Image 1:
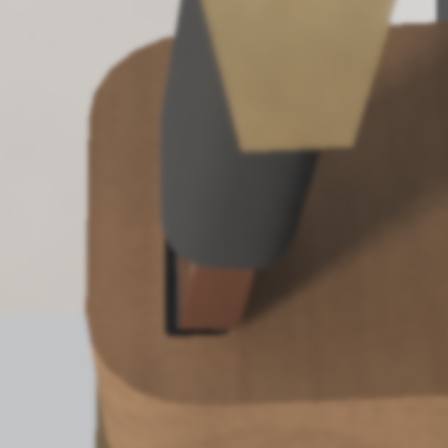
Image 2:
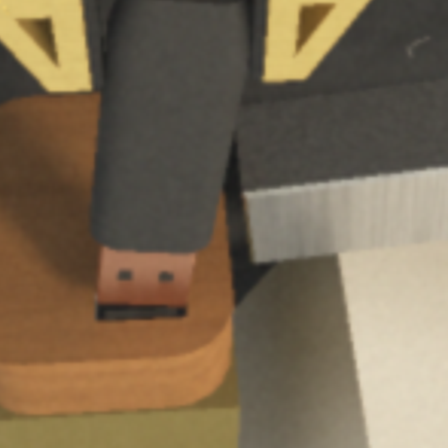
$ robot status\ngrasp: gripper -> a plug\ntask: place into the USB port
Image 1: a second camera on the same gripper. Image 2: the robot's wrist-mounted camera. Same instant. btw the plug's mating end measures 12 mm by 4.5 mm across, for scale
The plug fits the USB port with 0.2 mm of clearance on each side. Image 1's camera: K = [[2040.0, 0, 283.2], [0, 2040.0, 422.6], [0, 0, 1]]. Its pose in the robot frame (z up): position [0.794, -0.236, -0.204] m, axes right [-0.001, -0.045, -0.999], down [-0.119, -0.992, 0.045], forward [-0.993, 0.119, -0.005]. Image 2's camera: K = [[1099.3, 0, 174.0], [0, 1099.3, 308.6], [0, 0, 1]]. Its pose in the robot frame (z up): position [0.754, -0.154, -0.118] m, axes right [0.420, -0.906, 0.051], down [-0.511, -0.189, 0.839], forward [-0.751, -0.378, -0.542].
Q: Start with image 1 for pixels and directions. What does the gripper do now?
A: Swing the plug's tail end 9° left and 9° farther from the camera, pivoting on its tip. Move the plug 0.9 mm left. Then guide it straight in.
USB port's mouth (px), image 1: [196, 269]
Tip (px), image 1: [207, 259]
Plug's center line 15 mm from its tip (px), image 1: [231, 154]
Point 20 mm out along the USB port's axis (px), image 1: [179, 90]
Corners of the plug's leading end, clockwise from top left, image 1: [177, 188], [235, 191], [239, 331], [178, 329]
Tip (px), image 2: [140, 293]
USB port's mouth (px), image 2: [140, 304]
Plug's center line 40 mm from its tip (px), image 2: [178, 39]
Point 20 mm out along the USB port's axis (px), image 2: [133, 212]
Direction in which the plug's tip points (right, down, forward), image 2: [-0.12, 0.67, 0.73]
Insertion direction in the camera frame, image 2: [0.02, 0.54, 0.84]
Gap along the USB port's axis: 1.3 mm
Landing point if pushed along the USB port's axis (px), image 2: [141, 298]
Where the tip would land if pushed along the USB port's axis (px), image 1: [208, 269]

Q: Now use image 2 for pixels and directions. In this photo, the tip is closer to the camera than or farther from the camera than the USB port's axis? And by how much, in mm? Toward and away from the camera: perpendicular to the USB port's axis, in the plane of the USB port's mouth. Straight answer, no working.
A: Farther, 0.9 mm

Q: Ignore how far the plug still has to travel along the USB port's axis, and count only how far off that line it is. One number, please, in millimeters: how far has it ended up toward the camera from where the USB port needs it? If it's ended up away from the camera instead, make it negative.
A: -0.9 mm
